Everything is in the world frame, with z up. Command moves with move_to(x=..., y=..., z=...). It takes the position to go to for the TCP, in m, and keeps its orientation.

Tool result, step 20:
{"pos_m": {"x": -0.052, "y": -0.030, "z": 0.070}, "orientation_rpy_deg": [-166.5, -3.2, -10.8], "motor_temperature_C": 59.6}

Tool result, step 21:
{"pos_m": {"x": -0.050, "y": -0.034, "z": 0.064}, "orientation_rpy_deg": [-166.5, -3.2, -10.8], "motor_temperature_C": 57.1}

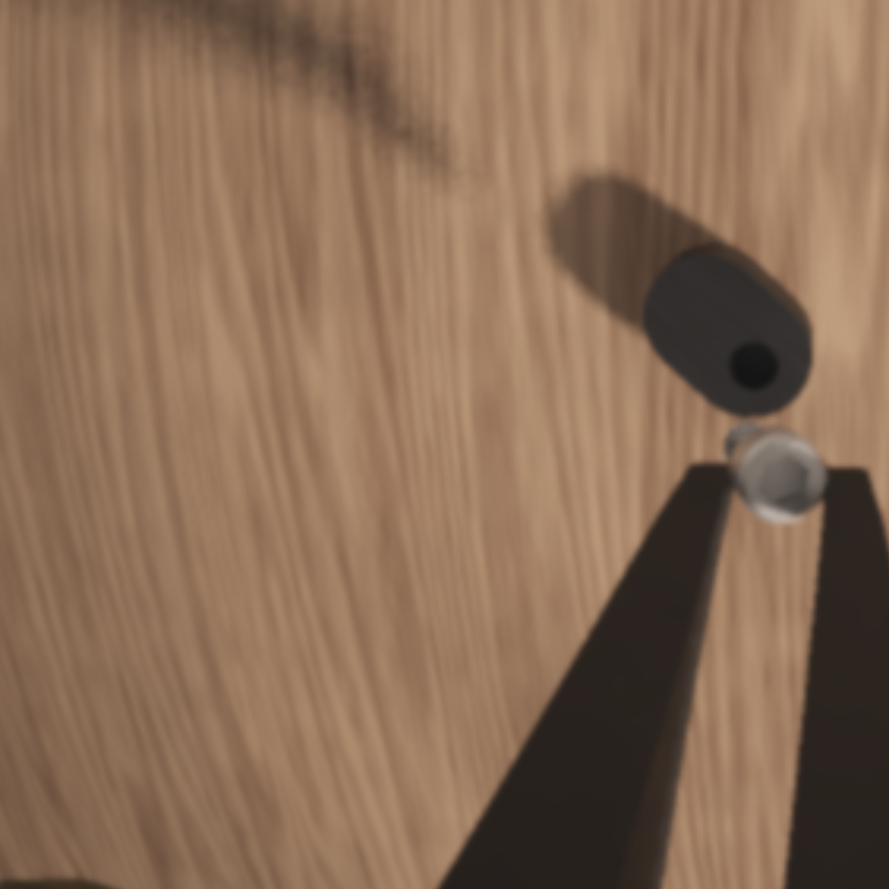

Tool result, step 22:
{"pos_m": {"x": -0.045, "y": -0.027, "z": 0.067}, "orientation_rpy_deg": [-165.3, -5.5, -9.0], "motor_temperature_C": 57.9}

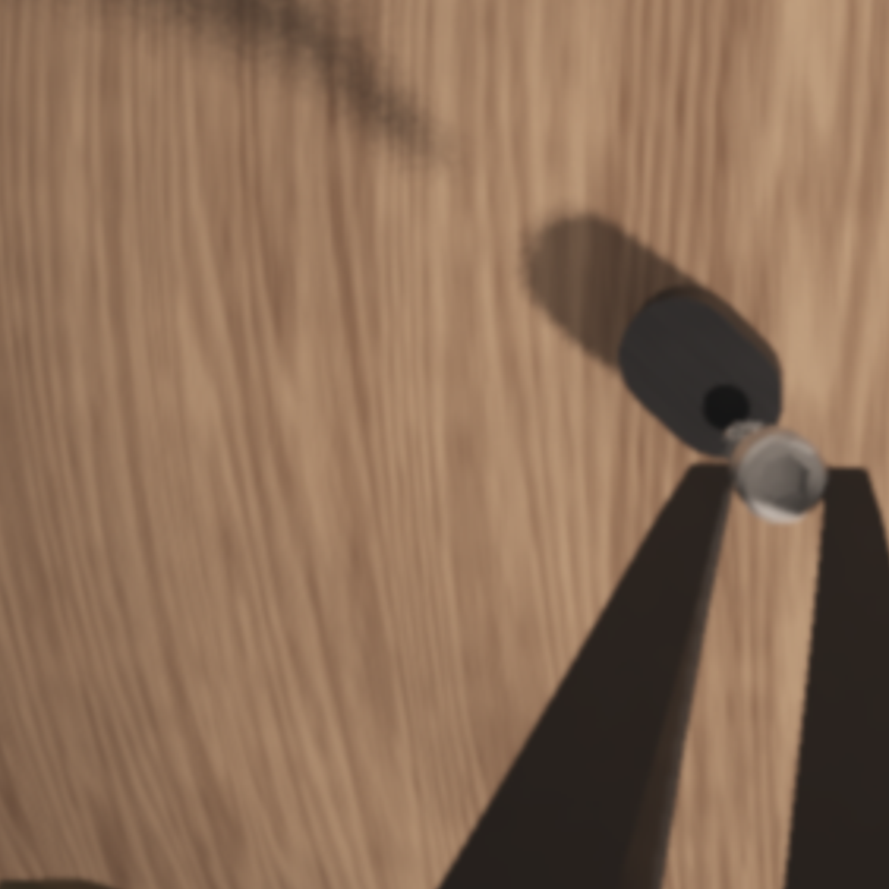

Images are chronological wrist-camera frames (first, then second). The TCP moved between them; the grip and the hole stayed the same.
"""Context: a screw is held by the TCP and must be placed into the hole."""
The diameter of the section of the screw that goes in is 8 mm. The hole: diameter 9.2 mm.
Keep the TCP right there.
move_to(x=-0.045, y=-0.027, z=0.067)
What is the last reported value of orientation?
[-165.3, -5.5, -9.0]
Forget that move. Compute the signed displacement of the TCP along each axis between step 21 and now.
{"x": 0.005, "y": 0.007, "z": 0.003}
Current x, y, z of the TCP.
{"x": -0.045, "y": -0.027, "z": 0.067}
